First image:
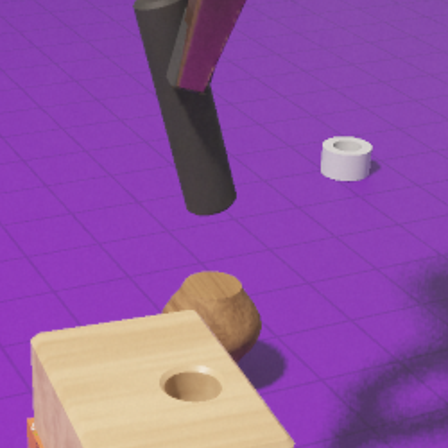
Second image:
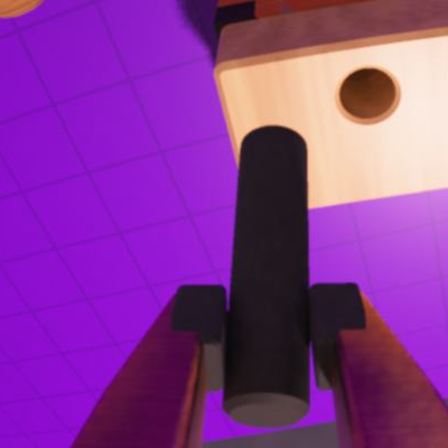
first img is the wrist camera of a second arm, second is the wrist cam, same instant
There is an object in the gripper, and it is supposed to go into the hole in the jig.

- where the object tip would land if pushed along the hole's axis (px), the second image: (273,66)
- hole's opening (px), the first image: (193,383)
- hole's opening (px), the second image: (368,95)

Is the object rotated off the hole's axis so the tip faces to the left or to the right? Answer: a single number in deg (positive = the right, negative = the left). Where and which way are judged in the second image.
4
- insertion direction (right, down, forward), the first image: [-0.02, 0.85, 0.53]

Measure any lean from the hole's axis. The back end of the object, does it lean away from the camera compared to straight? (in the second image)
Yes

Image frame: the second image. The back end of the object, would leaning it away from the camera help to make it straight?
No
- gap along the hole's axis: 39.0 mm
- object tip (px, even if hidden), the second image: (273,144)
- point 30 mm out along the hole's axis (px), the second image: (385,155)
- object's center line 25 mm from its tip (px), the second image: (270,245)
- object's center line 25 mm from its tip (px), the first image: (190,118)
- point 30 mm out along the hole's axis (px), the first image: (197,282)

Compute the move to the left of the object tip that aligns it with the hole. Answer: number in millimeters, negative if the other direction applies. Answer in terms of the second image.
-23.1

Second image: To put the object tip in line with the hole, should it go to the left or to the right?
right
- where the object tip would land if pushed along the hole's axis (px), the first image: (206,333)

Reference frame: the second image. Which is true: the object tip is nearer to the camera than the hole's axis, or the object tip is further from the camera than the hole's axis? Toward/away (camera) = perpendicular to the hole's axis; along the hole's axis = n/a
nearer
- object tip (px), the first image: (212,205)
